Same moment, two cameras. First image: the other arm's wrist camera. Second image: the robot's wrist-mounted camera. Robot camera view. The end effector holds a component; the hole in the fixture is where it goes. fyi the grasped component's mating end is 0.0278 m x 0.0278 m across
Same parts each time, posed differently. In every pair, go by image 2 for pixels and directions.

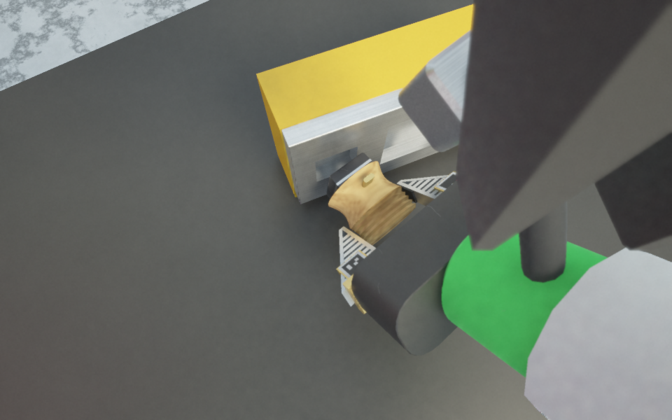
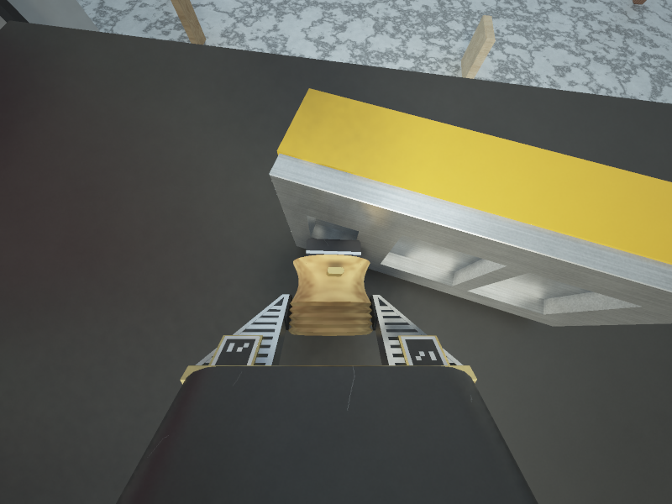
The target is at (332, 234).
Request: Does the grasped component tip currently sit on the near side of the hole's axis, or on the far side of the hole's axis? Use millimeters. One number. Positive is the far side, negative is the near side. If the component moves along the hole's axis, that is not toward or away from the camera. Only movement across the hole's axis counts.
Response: 0

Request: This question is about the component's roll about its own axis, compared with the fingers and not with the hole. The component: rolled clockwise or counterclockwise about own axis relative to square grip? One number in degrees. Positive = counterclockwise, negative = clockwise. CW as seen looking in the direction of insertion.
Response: -4.5

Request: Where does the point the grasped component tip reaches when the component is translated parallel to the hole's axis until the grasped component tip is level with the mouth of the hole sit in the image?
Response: (335, 235)

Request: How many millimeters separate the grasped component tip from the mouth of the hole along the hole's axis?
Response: 7 mm

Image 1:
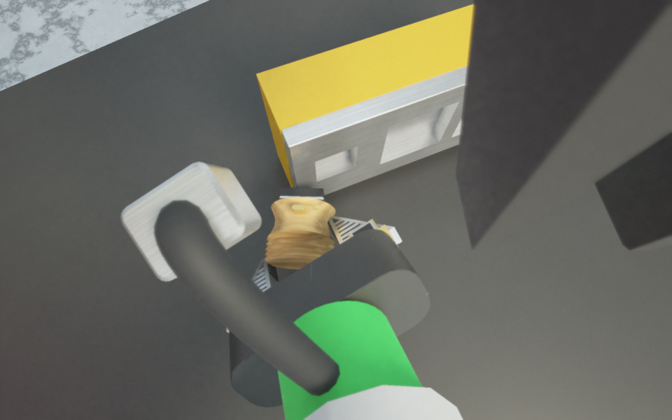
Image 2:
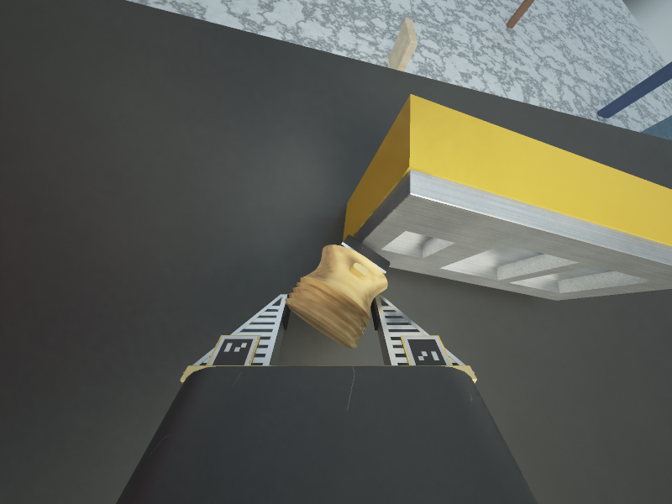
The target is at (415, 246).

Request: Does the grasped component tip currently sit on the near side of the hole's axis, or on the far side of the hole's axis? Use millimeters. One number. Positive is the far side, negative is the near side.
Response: 3

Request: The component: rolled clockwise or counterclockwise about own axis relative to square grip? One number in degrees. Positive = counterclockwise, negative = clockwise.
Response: -14.7

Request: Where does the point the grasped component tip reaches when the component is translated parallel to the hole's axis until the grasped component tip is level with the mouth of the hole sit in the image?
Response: (362, 246)

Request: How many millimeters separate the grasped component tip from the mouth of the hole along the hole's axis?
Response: 6 mm

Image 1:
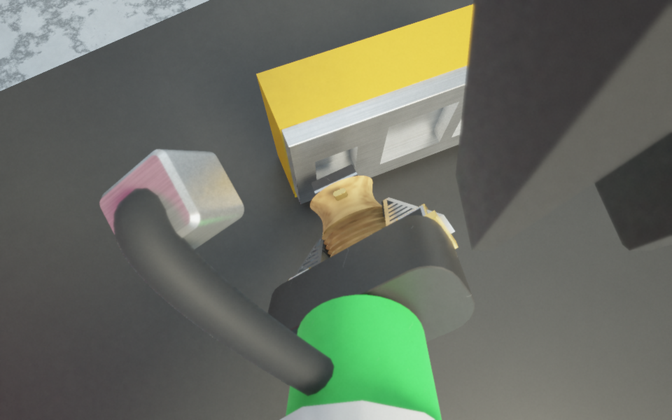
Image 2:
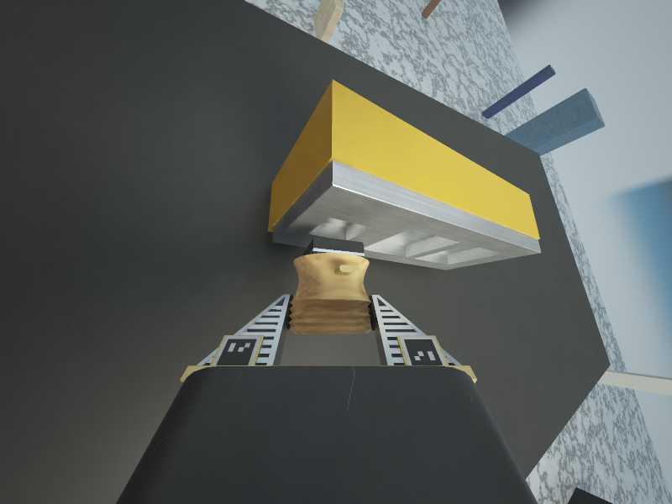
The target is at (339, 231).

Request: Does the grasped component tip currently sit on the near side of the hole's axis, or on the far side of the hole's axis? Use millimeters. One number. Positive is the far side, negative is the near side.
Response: -2

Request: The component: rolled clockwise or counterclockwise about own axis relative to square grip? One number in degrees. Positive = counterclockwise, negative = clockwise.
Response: -17.6

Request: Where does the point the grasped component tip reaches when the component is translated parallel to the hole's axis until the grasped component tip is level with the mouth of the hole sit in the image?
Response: (331, 229)

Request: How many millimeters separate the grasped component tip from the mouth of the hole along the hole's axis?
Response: 11 mm

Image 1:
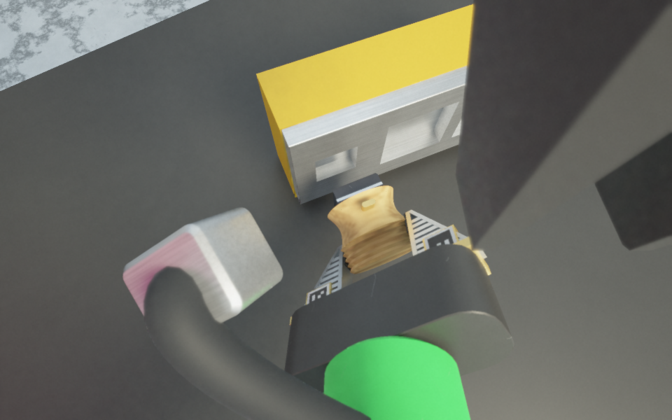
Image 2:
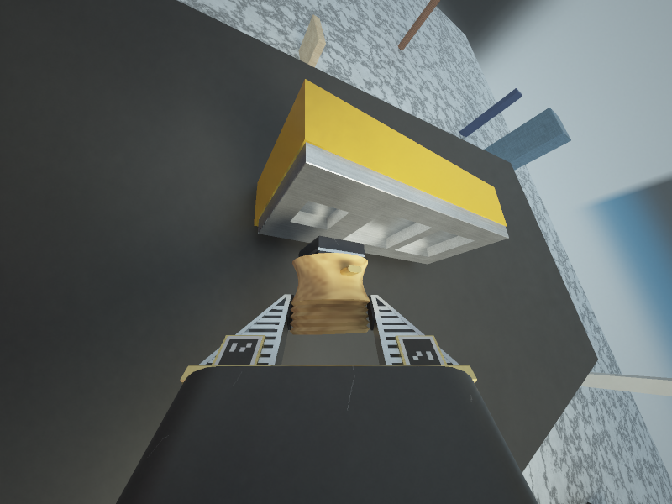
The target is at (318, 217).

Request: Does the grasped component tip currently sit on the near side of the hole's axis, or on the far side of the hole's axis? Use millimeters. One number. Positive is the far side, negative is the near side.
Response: -9

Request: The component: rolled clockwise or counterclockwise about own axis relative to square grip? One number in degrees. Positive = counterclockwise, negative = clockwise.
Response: -28.0

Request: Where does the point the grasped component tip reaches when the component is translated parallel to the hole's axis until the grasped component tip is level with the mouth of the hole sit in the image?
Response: (328, 209)

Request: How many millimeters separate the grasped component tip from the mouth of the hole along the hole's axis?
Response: 25 mm
